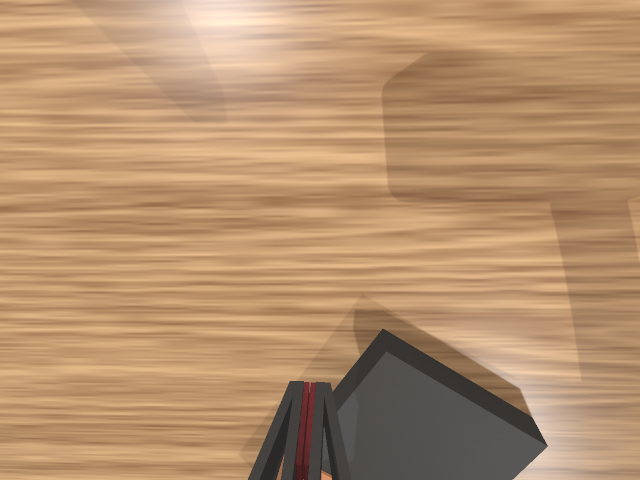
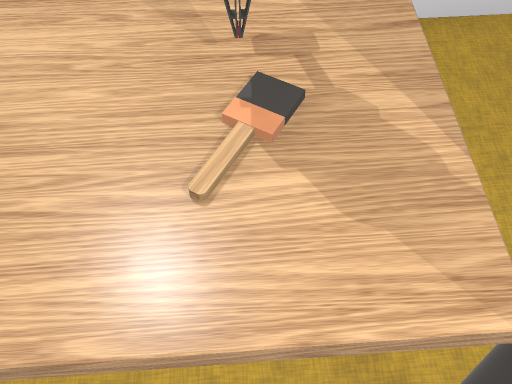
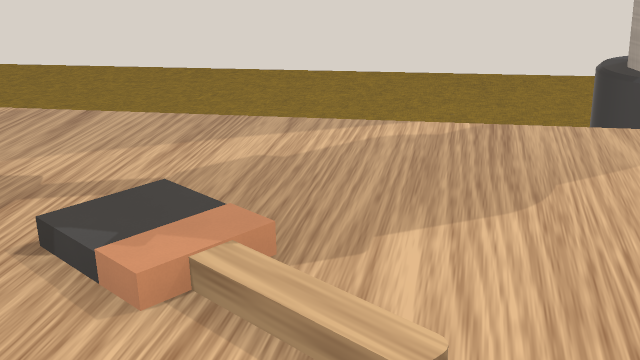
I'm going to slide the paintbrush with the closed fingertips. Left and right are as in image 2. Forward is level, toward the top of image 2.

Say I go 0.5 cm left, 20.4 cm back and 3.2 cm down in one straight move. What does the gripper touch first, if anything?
Nothing
